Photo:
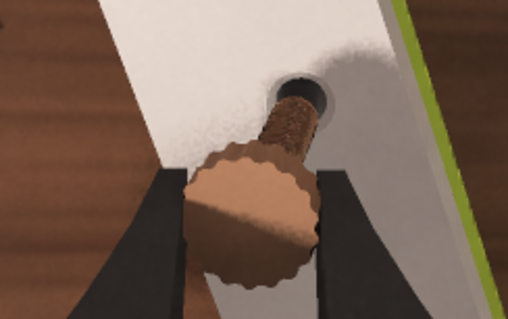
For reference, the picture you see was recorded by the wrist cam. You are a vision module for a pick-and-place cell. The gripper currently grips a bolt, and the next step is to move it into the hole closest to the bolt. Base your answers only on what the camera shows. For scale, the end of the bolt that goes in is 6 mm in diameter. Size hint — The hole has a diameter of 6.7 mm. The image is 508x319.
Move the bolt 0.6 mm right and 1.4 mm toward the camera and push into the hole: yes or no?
No. That move goes the wrong way. Swing the bolt's back end 7 degrees right, pivoting on its leading end. Shift the bolt 0.6 mm right and 1.4 mm away from the camera. Then slide it straight in.
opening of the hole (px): [300, 104]
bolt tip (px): [294, 118]
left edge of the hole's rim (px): [275, 102]
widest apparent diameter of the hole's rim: 52 px
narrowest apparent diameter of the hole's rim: 48 px
